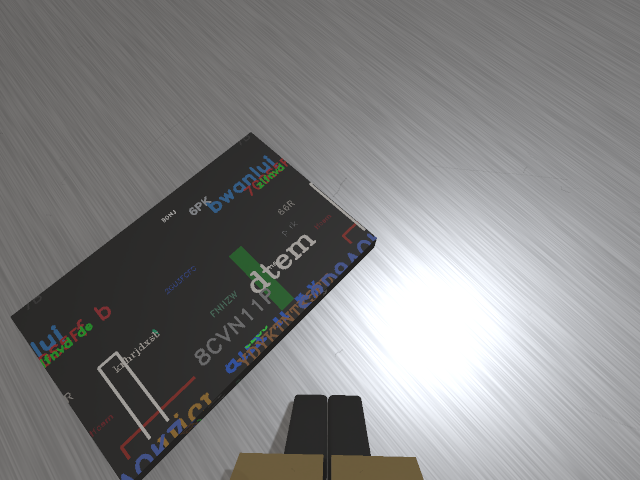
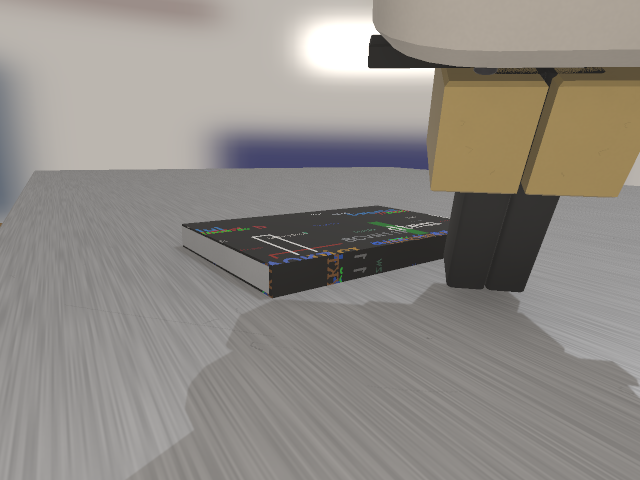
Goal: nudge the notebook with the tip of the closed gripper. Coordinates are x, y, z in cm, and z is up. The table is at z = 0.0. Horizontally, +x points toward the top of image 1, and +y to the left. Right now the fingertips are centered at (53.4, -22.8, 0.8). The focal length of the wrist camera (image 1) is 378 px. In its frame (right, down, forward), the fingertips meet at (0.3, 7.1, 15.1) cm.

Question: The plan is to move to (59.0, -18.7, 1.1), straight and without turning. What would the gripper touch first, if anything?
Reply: The notebook

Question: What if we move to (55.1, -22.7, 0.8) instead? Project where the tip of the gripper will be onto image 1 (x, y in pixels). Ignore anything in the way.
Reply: (323, 374)
